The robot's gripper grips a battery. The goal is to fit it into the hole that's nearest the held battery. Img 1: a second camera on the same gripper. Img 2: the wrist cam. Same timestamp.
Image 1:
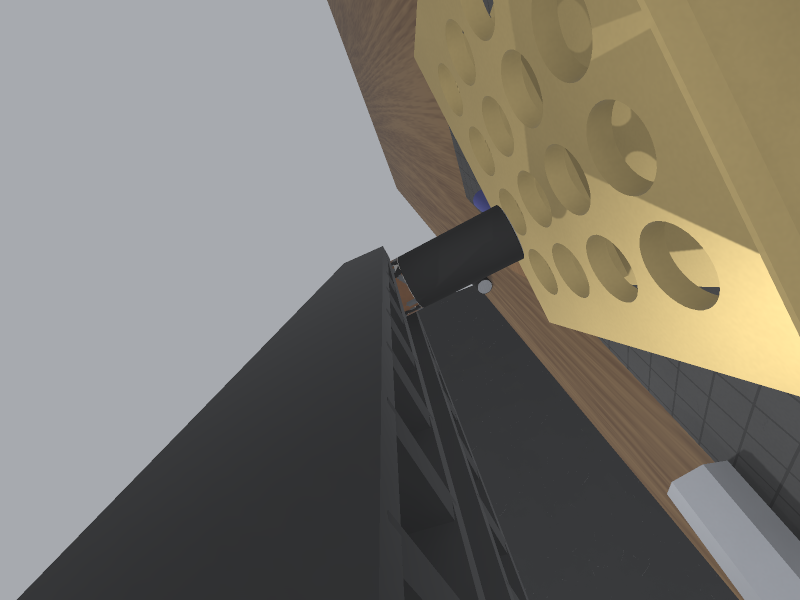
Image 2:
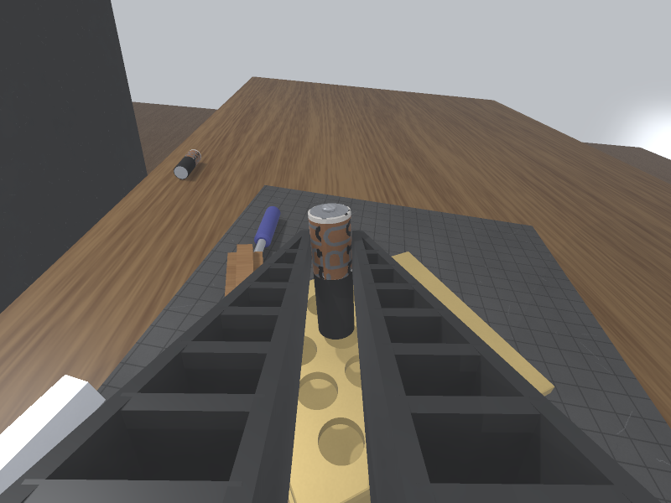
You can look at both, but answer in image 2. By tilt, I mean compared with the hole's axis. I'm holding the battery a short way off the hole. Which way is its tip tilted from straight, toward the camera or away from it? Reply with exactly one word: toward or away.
toward
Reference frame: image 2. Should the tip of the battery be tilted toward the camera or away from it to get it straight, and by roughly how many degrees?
Away from the camera, 8.6°
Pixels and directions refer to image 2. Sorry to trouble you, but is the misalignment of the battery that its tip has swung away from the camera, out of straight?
No
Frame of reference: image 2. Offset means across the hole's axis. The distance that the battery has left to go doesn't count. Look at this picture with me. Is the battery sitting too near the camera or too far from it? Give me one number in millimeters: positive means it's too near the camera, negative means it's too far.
+4.9 mm
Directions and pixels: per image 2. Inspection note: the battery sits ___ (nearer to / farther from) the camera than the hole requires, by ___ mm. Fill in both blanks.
Nearer to, 4.9 mm
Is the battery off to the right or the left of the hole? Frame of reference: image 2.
It's off to the left.
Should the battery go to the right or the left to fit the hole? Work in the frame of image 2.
It should go to the right.
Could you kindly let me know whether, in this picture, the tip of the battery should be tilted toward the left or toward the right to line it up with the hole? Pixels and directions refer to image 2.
The tip should be tilted toward the left.
